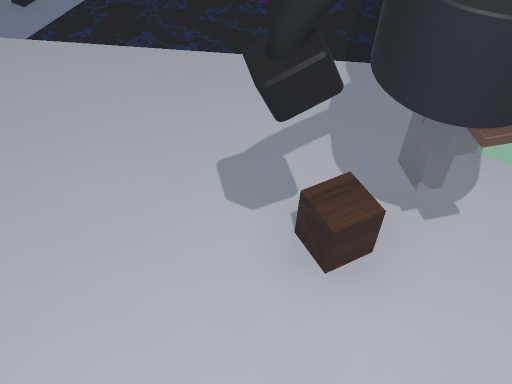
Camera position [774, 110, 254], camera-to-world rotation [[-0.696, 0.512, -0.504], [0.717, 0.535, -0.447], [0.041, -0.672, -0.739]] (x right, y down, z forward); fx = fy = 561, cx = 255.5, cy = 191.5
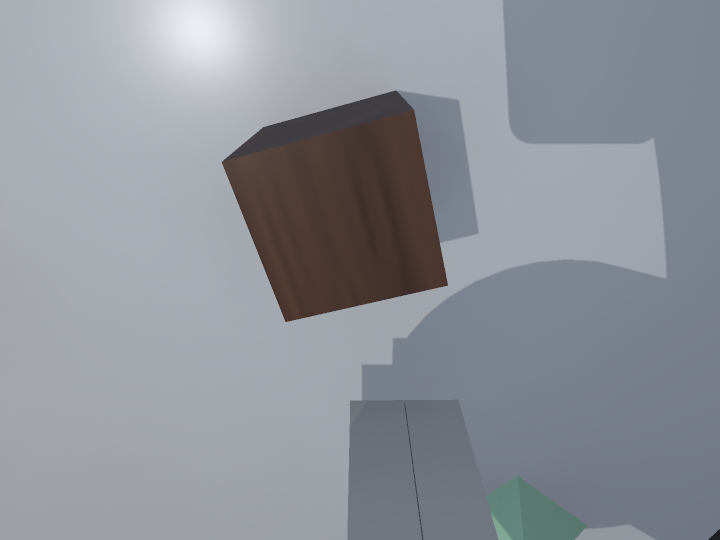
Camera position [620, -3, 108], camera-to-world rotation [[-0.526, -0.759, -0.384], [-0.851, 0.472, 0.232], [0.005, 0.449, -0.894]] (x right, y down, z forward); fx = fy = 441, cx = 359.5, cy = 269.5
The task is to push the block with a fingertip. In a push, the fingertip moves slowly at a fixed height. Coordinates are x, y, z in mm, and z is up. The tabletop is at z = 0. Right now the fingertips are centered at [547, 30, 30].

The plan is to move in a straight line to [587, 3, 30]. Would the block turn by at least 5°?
Yes

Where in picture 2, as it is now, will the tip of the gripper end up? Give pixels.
[420, 230]

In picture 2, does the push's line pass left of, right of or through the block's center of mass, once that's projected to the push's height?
Right of it
